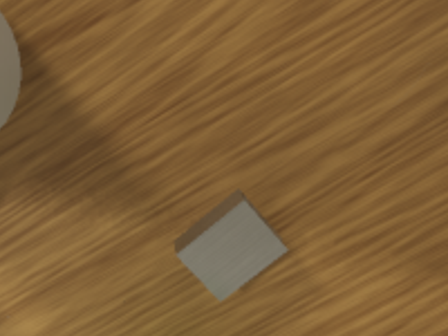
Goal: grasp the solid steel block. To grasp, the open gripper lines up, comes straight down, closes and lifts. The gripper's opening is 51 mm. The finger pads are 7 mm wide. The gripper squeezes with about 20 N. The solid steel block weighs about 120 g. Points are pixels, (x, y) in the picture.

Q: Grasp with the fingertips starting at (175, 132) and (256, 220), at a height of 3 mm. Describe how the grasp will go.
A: A finger hits the solid steel block on the way in.
